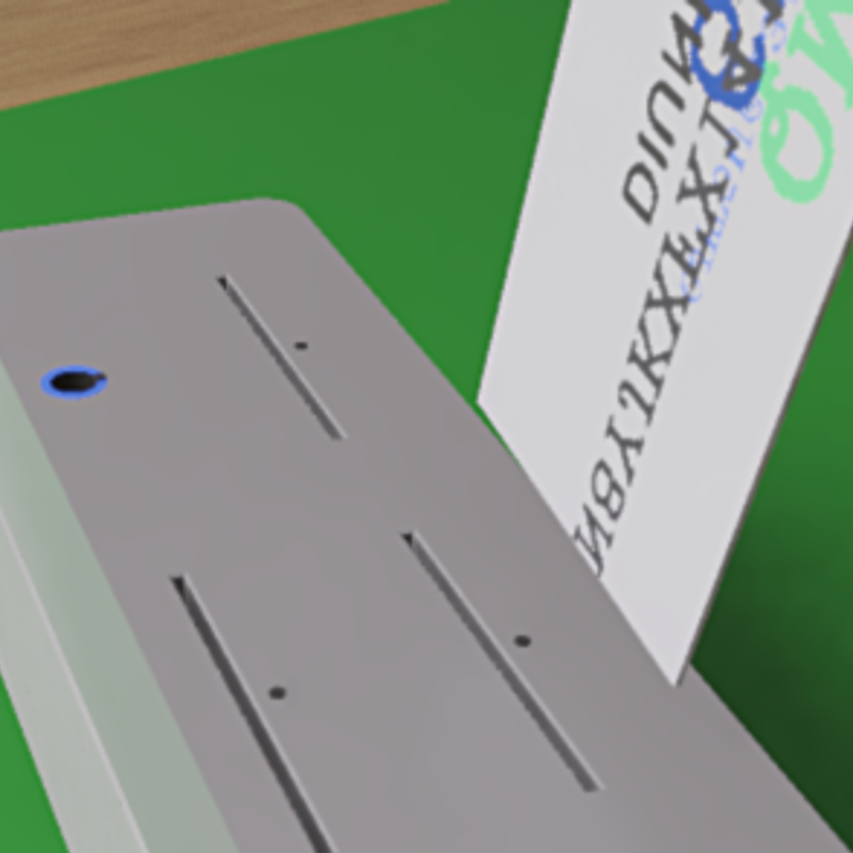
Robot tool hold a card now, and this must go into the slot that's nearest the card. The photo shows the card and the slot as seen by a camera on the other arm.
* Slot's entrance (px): (492, 648)
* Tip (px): (571, 533)
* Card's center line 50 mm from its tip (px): (691, 132)
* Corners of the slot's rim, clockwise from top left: (403, 535), (415, 532), (598, 783), (585, 786)
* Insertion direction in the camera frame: [-0.03, 0.75, 0.66]
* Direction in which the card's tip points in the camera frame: [-0.15, 0.68, 0.71]
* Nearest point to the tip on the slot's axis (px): (502, 549)
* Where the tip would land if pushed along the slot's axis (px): (557, 631)
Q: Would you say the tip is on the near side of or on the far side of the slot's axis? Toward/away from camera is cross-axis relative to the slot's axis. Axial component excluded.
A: Far side
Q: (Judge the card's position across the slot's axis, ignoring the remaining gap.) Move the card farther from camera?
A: No
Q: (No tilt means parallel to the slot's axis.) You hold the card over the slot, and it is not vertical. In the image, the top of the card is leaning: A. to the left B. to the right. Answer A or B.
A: B
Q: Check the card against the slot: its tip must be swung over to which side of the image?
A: Right
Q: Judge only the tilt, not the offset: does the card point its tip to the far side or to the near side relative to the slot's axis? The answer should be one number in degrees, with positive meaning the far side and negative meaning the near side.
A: 3.7
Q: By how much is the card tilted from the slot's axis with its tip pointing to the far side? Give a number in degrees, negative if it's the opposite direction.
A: 3.7
